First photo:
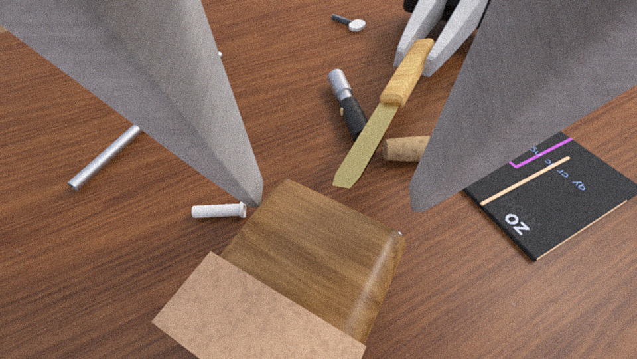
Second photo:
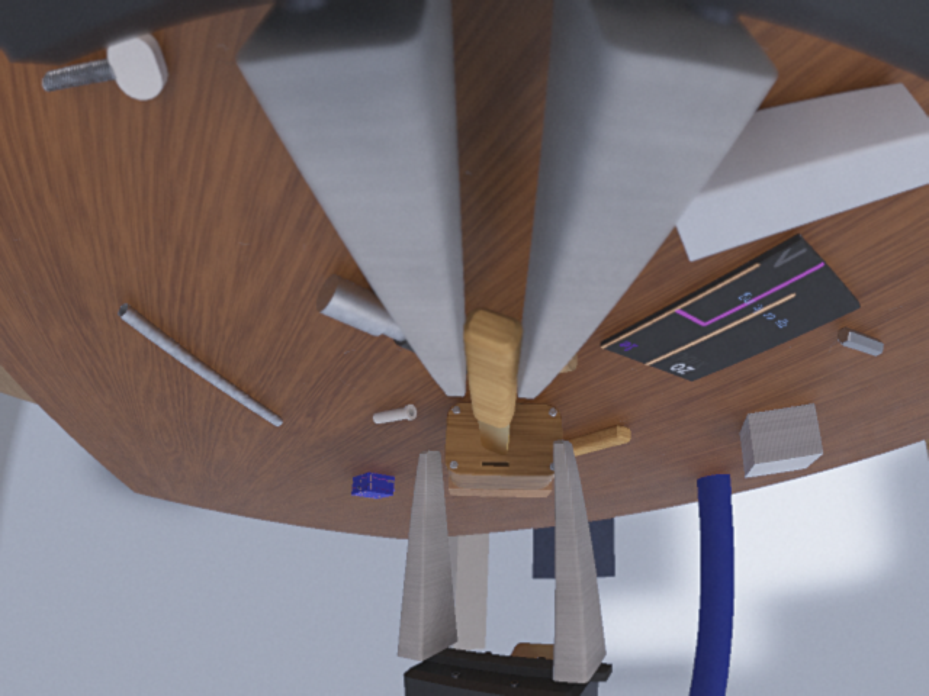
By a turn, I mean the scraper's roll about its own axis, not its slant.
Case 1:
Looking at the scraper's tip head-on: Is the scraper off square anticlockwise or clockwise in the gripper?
anticlockwise
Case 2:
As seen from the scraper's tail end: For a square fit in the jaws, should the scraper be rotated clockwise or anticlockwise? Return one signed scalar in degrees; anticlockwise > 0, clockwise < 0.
21
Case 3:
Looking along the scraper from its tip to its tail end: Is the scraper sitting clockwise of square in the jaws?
no
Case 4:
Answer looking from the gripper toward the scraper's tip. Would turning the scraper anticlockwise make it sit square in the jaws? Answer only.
yes
